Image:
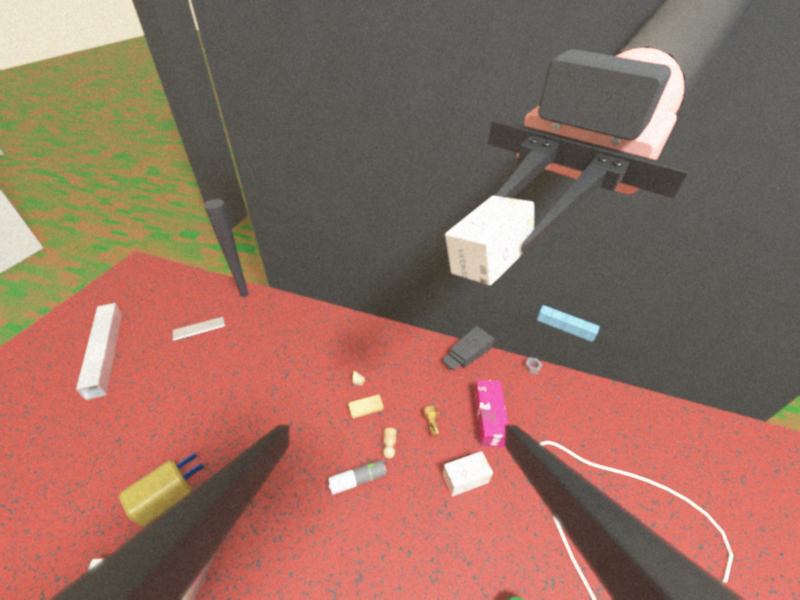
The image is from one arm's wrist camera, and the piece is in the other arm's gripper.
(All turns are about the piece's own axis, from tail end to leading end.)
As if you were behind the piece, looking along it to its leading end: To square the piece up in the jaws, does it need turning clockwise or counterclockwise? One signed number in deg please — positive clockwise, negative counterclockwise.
-14

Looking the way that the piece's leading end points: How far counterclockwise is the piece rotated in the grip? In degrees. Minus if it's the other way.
-14

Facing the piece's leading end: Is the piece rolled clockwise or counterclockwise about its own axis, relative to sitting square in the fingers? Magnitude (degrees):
14 degrees counterclockwise
